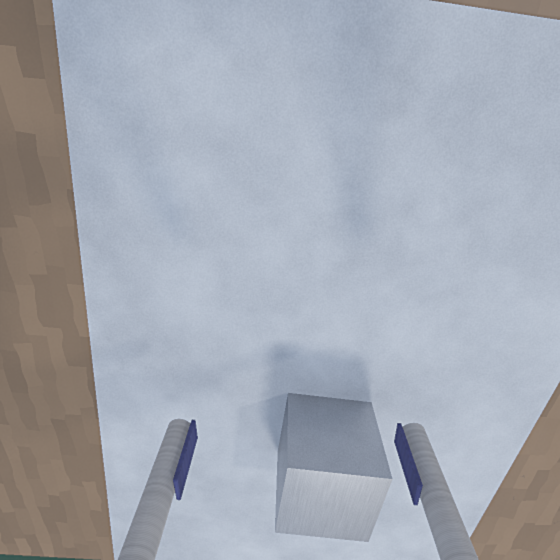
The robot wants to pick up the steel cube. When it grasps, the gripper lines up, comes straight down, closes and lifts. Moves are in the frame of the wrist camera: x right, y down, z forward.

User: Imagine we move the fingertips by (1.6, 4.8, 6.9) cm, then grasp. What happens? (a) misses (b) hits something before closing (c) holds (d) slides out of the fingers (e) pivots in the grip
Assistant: c

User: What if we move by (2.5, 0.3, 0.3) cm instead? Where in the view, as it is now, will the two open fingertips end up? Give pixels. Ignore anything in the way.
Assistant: (265, 431) and (460, 435)

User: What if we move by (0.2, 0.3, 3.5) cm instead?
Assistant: (218, 405) and (375, 407)

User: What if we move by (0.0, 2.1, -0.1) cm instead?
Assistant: (196, 487) and (395, 491)

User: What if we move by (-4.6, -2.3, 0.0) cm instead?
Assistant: (69, 364) and (266, 367)
